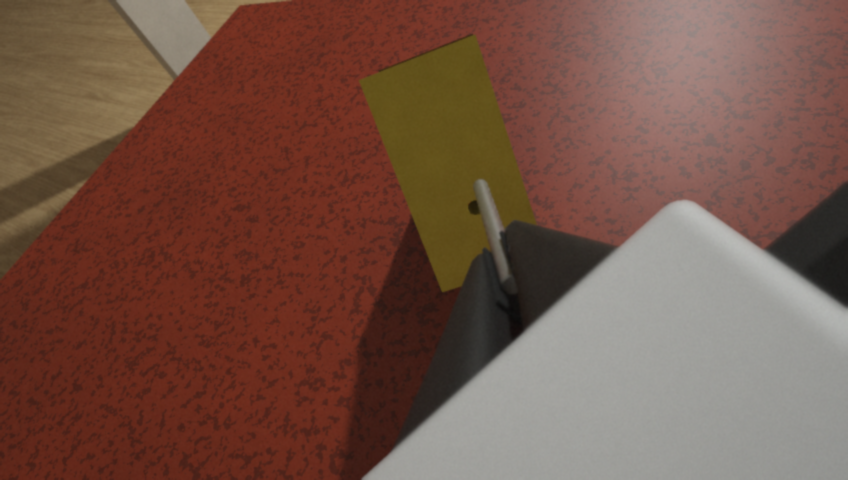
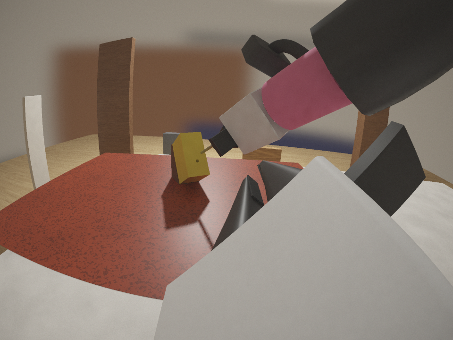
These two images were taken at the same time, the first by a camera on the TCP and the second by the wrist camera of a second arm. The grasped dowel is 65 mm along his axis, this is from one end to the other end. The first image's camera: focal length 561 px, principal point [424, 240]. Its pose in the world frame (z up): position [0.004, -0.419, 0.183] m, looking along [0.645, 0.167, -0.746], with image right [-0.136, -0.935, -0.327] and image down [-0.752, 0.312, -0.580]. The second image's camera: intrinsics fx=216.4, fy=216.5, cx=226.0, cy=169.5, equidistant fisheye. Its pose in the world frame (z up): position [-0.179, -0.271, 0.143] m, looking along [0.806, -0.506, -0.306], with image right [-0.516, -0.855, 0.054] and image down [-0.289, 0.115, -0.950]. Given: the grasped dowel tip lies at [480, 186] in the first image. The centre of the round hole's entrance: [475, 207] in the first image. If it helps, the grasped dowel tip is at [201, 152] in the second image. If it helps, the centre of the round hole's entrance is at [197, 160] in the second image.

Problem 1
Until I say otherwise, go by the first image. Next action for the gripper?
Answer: Tilt the grasped dowel's rear end 3° to the left and 3° toward the top of the picture, pivoting on its leading end. Move the grasped dowel 0.8 mm to the left and 10.1 mm toward the bottom of the picture. Then guide it straight in.
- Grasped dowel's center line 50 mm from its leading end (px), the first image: [502, 253]
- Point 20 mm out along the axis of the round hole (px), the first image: [477, 226]
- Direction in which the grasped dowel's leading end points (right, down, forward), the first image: [0.00, -0.38, 0.93]
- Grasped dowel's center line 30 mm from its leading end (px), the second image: [209, 147]
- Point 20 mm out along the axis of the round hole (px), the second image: [202, 157]
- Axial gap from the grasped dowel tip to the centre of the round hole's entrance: 11.7 mm
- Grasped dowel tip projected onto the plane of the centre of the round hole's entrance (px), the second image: [198, 155]
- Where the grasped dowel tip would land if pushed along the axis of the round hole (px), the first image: [478, 177]
